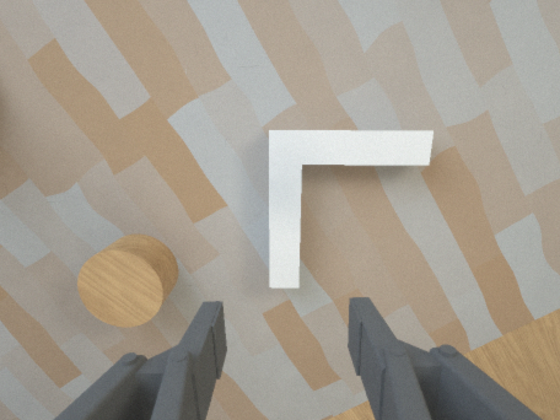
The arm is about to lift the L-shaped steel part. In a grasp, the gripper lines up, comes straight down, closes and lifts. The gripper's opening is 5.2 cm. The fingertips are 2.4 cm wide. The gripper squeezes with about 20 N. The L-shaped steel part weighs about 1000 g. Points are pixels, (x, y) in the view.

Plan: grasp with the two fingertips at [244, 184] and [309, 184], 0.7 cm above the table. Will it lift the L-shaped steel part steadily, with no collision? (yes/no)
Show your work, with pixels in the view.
Way in: clear.
The fingers overlap it by 1.6 cm from their tips.
Width at the pads: 2.4 cm
Once gripped, the pads press on it head-on.
Weight: about 1000 g
Center of mass: [317, 184], 2.6 cm horizontally from the middle of where it's gripped
The pads can hold that.
Answer: yes
